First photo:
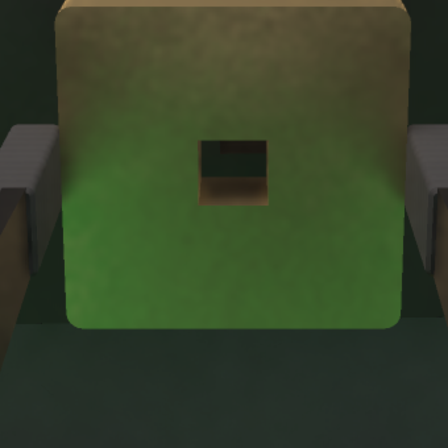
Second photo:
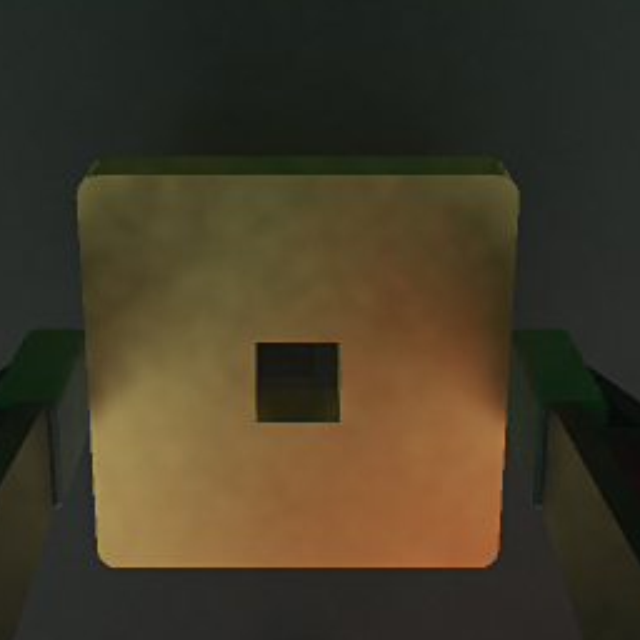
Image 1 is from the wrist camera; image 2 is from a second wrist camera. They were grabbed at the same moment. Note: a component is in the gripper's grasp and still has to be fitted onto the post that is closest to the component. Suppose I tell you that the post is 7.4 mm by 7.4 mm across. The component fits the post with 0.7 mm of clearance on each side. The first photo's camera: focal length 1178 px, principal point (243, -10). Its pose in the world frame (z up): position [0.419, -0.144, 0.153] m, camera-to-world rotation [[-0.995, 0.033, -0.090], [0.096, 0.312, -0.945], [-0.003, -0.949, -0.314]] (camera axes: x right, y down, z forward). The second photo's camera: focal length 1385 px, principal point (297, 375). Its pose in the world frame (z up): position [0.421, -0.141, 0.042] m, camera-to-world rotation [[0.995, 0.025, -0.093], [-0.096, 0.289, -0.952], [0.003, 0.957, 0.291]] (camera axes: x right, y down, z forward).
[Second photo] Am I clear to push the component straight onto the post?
Not yet. Tilt the component's tail end 4.1 deg toward the viewer, pivoting on its leading end. Move the component 1.8 mm to the left and 0.6 mm away from the viewer. Then slide it straight on.
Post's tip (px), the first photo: (246, 129)
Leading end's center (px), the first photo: (233, 146)
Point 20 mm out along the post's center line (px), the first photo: (250, 199)
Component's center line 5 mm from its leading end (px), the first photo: (233, 160)
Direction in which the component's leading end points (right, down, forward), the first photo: [0.00, -0.24, 0.97]
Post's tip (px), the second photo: (282, 345)
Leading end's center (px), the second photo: (297, 351)
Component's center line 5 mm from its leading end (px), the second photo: (297, 368)
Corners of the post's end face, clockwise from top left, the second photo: (249, 313), (315, 313), (315, 376), (250, 376)
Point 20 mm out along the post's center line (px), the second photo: (276, 399)
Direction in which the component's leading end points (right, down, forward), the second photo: [0.00, -0.36, 0.93]
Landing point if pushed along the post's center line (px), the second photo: (298, 341)
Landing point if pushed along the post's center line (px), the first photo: (233, 132)
